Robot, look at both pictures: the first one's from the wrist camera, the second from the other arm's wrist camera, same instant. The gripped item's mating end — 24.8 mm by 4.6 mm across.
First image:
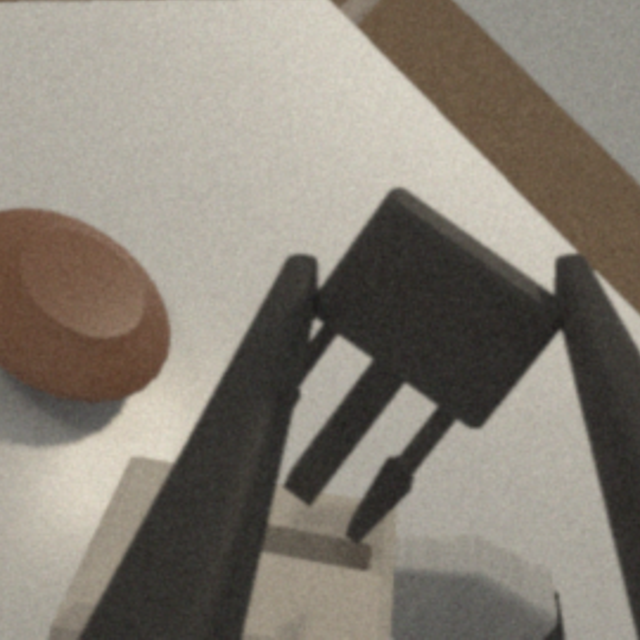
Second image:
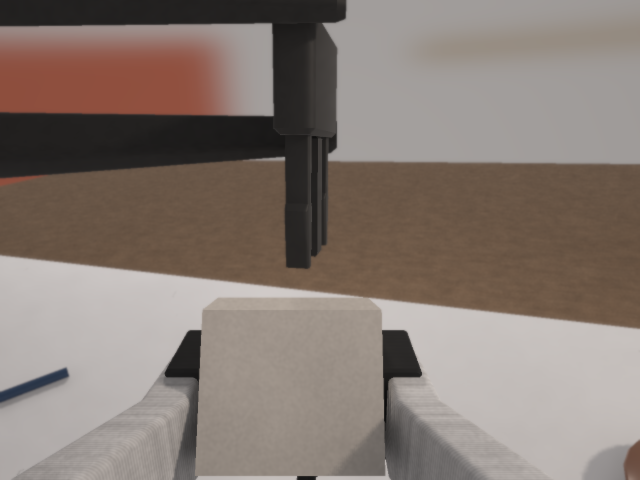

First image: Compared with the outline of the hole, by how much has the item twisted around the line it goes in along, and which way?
Clockwise, 10°.

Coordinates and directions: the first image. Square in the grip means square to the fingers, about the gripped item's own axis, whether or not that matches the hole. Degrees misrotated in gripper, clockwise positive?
+10°

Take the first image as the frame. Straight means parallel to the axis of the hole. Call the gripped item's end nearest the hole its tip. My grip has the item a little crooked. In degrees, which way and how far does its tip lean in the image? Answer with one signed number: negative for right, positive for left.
21°
